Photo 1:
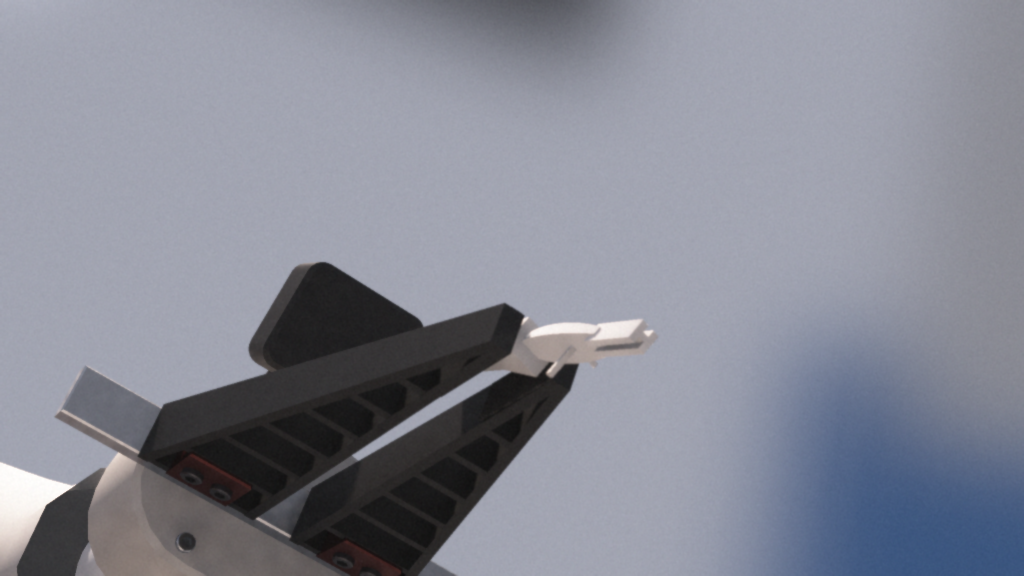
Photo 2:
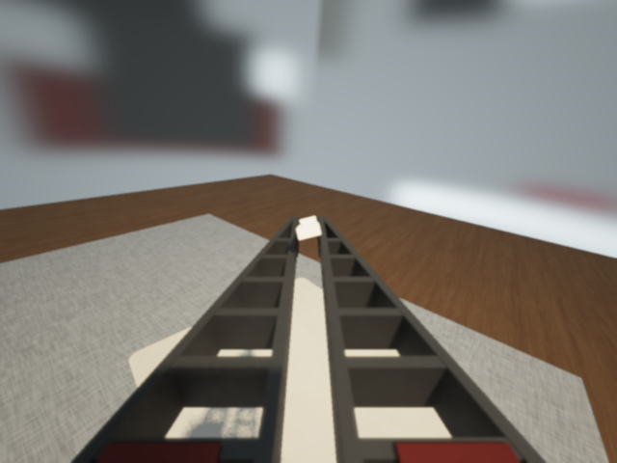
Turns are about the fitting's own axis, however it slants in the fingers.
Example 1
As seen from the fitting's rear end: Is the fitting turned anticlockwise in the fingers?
yes
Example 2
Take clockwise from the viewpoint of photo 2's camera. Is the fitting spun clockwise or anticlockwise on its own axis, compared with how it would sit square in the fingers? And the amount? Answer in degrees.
14° anticlockwise
